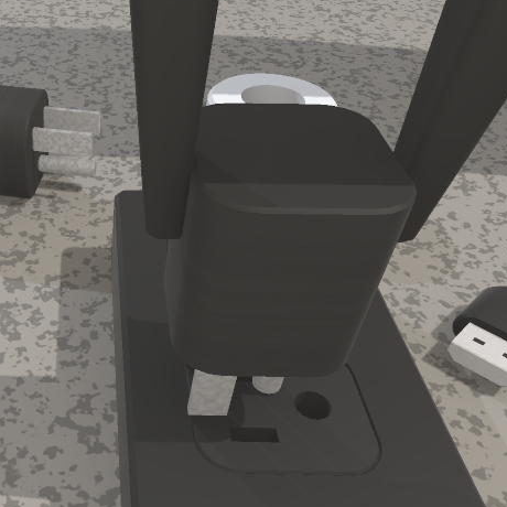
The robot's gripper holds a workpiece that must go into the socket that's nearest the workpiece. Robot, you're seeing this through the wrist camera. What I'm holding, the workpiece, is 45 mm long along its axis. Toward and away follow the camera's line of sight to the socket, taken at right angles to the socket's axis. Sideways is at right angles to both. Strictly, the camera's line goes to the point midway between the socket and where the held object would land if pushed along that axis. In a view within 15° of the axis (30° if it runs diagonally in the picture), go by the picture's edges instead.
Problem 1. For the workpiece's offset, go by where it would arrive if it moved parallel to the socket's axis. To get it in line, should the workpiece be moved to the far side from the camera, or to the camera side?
To the camera side, 1.1 mm.
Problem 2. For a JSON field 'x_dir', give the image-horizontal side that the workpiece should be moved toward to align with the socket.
right
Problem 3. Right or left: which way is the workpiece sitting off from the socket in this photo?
left
